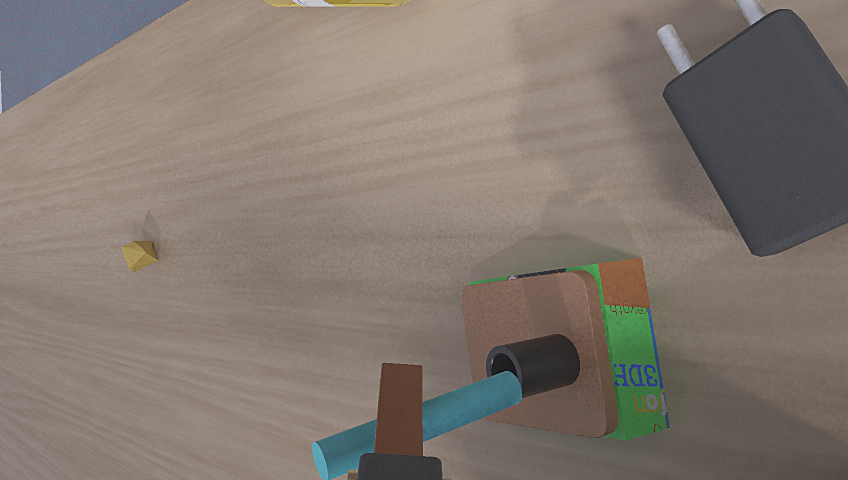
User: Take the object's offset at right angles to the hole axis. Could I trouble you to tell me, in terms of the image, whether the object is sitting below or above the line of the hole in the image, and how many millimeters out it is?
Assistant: Below, 3.9 mm

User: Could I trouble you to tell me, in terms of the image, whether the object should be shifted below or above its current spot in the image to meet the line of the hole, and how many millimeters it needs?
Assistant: Above, 3.9 mm

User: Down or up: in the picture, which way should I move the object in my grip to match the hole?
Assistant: up

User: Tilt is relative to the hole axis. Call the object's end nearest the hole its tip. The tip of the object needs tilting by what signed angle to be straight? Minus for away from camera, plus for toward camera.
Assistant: -6°

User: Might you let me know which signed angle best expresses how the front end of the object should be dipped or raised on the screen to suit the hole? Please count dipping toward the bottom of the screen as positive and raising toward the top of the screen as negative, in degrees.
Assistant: +5°

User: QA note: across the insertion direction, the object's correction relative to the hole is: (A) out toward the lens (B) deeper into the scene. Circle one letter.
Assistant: B

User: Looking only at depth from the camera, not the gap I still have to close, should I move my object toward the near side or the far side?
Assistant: Toward the far side.

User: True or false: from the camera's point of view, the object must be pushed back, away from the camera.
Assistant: True
